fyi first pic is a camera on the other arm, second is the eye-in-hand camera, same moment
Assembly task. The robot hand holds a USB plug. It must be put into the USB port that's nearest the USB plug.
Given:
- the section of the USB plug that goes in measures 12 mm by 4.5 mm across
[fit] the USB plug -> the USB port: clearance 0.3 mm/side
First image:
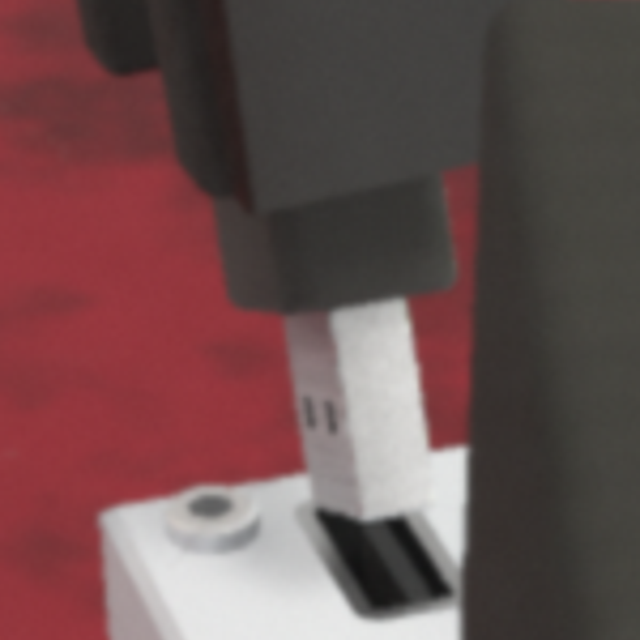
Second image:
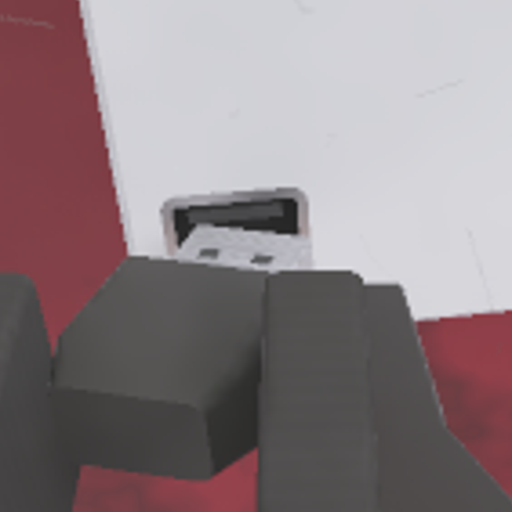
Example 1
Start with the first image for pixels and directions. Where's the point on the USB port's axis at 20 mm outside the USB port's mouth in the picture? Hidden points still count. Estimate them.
[373, 241]
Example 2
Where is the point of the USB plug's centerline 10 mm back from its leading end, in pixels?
[346, 334]
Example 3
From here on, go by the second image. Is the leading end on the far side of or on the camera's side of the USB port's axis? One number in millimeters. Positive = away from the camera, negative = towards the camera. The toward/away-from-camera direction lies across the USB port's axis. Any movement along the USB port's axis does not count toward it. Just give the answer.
1.0
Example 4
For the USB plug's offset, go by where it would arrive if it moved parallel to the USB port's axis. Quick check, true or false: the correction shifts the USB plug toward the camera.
True
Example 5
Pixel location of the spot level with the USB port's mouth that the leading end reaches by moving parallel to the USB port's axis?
[252, 232]
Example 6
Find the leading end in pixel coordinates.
[256, 250]
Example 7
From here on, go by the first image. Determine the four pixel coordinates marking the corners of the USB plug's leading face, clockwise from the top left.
[311, 505], [384, 492], [438, 508], [361, 521]
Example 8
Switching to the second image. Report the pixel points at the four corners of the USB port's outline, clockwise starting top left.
[171, 207], [296, 196], [300, 242], [178, 253]
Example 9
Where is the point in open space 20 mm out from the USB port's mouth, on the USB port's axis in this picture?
[257, 324]
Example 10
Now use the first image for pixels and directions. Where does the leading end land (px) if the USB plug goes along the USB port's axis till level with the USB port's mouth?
[375, 567]
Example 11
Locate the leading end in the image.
[373, 507]
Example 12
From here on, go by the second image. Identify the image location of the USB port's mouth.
[237, 225]
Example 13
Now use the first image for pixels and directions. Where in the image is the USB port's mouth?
[382, 553]
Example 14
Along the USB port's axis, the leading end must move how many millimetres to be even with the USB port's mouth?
4.1 mm
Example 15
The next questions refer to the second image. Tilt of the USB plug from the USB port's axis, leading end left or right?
Right
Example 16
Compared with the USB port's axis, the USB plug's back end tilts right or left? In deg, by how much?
24° left
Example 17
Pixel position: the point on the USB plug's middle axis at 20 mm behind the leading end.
[184, 356]
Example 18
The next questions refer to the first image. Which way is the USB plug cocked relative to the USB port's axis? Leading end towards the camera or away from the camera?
Towards
